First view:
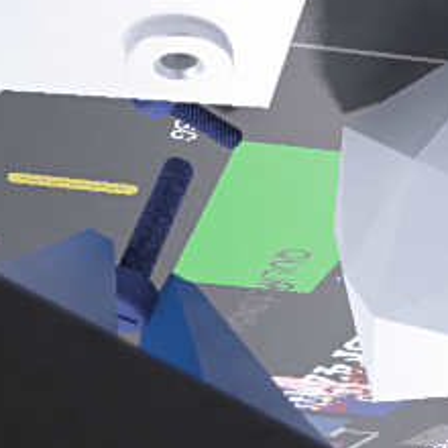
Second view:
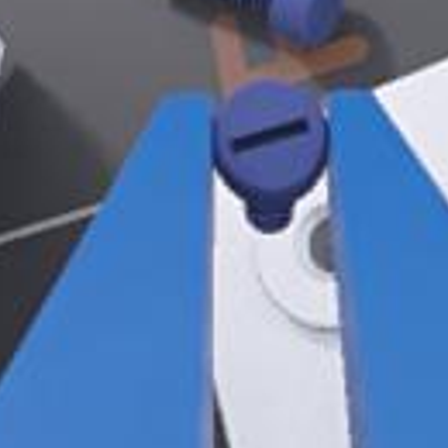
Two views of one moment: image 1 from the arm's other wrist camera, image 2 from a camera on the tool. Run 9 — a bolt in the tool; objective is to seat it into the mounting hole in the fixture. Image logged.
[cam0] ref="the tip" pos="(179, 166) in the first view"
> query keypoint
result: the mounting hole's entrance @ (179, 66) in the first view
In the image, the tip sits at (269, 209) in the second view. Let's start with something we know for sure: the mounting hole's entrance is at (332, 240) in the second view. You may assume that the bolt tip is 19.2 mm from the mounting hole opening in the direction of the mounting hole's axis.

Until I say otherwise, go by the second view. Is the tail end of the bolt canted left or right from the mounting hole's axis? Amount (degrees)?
20 deg right
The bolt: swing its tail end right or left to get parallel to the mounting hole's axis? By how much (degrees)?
20 deg left
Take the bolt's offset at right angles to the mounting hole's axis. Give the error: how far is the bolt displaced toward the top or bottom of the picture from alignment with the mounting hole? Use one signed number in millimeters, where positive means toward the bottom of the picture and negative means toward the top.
+2.2 mm
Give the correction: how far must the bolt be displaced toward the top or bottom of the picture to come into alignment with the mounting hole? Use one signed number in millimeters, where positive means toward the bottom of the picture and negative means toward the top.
-2.2 mm
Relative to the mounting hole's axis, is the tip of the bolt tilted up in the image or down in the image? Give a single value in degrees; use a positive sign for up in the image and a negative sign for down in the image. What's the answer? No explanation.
6
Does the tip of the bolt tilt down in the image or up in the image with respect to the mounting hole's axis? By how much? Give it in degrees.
6 deg up
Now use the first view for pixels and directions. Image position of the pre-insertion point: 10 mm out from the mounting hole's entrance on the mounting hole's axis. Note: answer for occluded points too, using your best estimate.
(176, 120)
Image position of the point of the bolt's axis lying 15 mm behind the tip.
(146, 242)
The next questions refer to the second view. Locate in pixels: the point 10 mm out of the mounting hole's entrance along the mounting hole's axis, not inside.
(300, 213)
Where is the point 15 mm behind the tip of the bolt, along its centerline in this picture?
(269, 172)
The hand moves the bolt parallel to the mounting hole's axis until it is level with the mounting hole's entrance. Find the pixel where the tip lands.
(333, 262)
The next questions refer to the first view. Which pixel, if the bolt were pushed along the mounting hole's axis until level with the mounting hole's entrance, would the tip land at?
(183, 59)
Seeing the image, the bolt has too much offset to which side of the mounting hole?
The right
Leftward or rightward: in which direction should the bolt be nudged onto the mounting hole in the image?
Leftward
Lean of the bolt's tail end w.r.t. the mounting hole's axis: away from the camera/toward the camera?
Toward
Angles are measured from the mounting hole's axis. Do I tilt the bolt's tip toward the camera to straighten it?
Yes.
